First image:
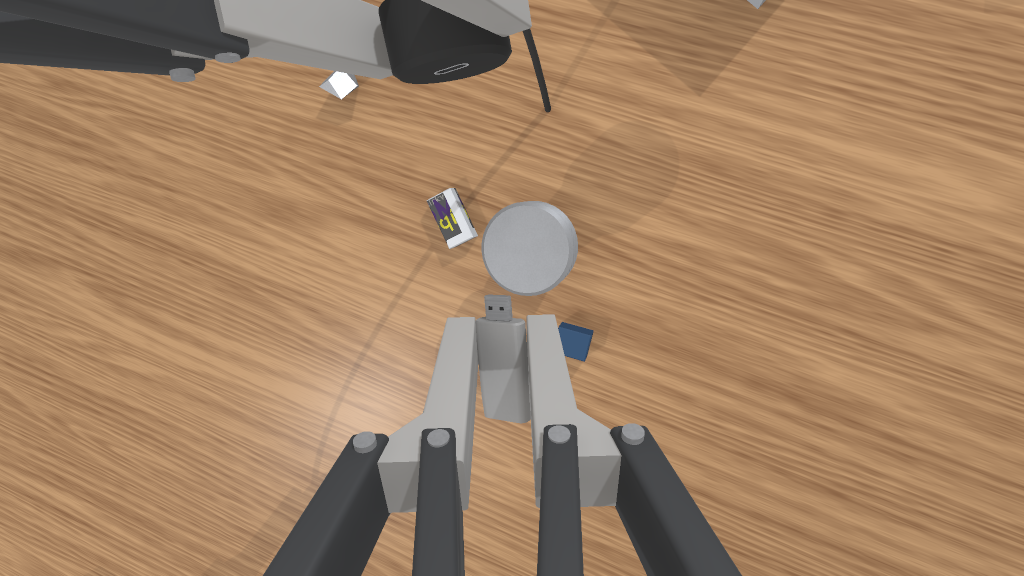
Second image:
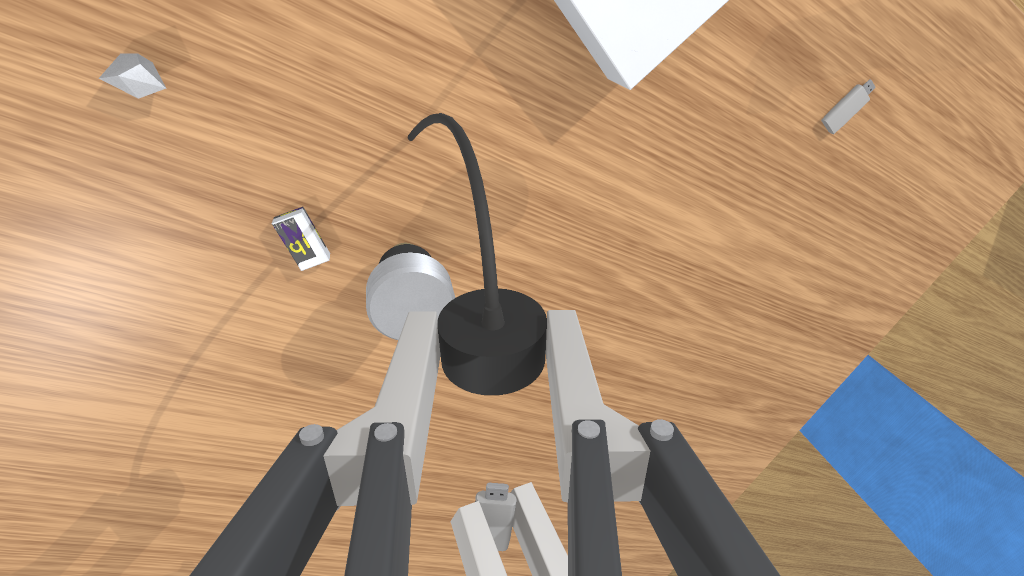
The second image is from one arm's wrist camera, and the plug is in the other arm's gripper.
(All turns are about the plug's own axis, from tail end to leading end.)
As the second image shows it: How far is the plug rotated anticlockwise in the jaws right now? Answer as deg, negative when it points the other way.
-29
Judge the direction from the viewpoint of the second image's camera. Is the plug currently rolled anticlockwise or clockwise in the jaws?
Clockwise
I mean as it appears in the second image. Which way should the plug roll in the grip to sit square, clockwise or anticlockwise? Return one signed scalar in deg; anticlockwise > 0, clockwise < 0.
+29
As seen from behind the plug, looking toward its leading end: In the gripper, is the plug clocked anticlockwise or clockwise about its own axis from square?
Anticlockwise
